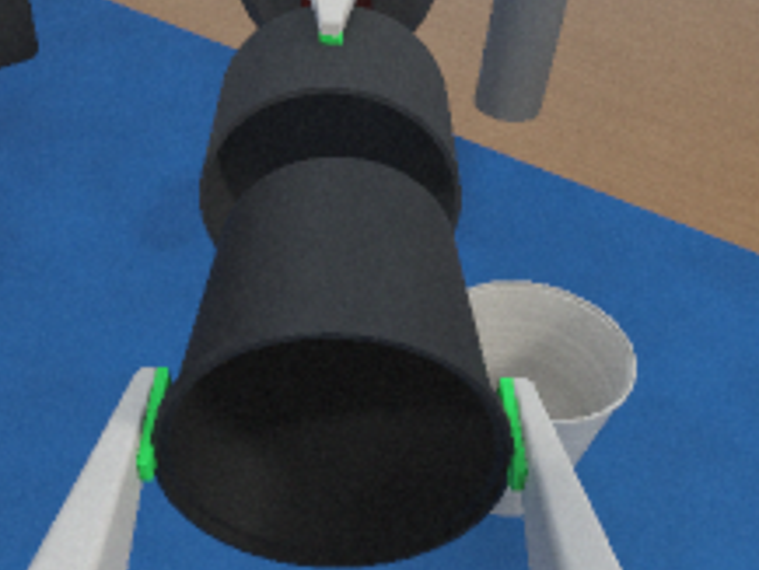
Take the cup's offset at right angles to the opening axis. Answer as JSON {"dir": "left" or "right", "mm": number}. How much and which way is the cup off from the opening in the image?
{"dir": "right", "mm": 1.8}
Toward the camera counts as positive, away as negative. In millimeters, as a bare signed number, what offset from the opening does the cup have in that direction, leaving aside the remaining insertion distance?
2.1
